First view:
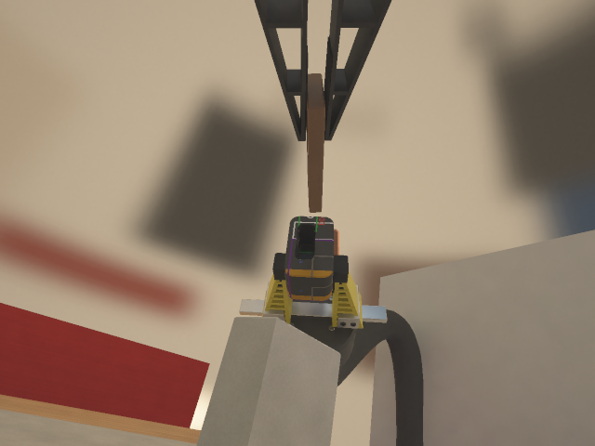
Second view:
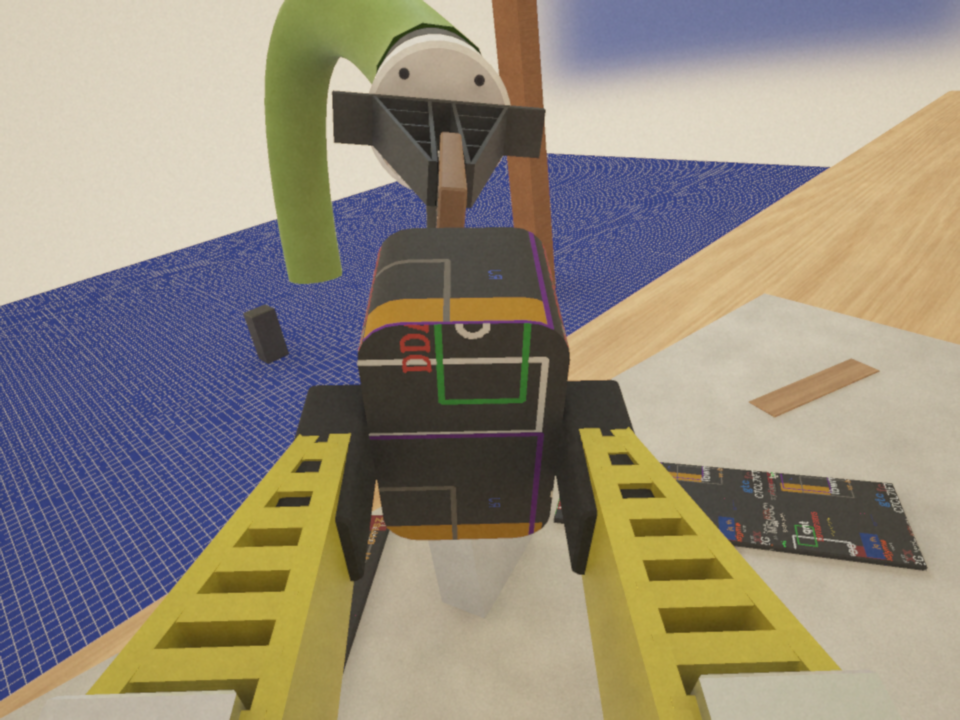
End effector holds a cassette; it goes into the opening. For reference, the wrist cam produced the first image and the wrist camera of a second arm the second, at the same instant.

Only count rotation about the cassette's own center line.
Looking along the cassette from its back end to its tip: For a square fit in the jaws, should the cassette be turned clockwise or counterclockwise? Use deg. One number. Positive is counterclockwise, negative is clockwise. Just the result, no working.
0

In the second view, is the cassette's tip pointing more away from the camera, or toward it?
toward
